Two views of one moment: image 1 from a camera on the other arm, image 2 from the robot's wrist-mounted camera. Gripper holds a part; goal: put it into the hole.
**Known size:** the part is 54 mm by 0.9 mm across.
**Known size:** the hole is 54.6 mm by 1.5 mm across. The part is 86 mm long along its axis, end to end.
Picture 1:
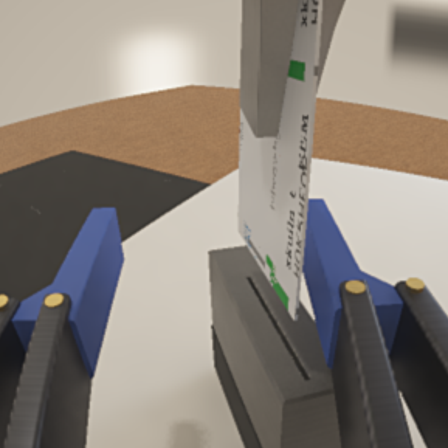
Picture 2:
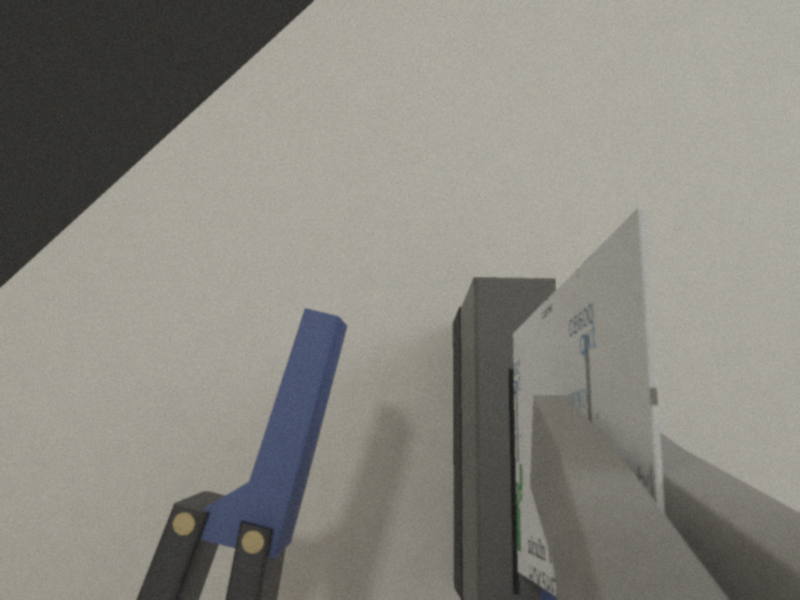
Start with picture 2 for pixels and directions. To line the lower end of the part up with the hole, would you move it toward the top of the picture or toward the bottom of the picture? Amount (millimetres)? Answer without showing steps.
6.7 mm down

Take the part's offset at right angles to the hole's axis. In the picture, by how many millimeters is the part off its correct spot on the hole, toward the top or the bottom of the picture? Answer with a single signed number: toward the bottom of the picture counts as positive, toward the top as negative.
-6.7 mm

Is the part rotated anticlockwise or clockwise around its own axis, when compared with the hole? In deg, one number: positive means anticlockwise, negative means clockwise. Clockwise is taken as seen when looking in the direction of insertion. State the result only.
0

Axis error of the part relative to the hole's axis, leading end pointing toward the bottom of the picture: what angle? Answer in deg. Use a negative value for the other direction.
0

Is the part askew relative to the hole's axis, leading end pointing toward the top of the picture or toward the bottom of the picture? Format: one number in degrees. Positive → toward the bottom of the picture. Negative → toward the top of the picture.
0

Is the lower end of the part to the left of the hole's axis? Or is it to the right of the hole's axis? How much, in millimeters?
1.4 mm left

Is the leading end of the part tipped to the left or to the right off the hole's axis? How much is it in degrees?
1° left

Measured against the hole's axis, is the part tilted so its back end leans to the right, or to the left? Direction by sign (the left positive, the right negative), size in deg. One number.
-1
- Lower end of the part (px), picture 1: [262, 269]
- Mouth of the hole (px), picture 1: [273, 320]
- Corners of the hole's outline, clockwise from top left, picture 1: [247, 278], [251, 277], [309, 376], [304, 377]
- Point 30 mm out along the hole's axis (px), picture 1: [276, 231]
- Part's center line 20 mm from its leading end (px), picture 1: [265, 207]
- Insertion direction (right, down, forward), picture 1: [-0.02, 0.87, 0.49]
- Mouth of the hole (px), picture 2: [513, 478]
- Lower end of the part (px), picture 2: [517, 448]
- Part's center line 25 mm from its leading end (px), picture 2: [541, 443]
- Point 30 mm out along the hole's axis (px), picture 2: [537, 477]
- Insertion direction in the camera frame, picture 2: [-0.02, 0.25, 0.97]
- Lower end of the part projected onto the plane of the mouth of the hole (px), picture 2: [507, 450]
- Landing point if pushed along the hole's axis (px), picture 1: [262, 309]

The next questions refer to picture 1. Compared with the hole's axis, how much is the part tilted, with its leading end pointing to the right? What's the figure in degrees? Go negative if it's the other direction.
-1
